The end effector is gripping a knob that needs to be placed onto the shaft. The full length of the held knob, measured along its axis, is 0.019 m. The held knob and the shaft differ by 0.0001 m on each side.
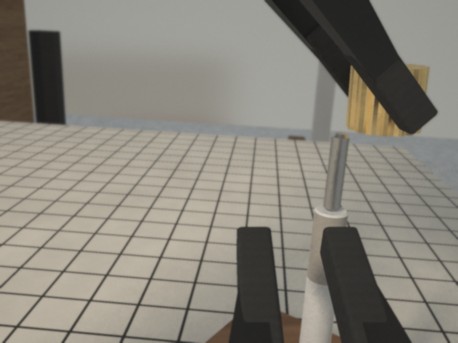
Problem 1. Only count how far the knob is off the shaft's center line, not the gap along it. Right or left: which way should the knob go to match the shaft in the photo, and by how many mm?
Left, 12 mm

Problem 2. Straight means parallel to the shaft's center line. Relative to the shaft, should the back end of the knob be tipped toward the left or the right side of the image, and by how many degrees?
Toward the right side, 3 degrees

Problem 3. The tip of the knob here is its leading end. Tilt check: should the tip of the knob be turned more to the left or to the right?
left

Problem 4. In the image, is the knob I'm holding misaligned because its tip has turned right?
Yes

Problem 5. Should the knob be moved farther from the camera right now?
No

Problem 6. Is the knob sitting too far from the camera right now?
Yes

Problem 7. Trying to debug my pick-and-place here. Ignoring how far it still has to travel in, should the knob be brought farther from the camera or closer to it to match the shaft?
Closer
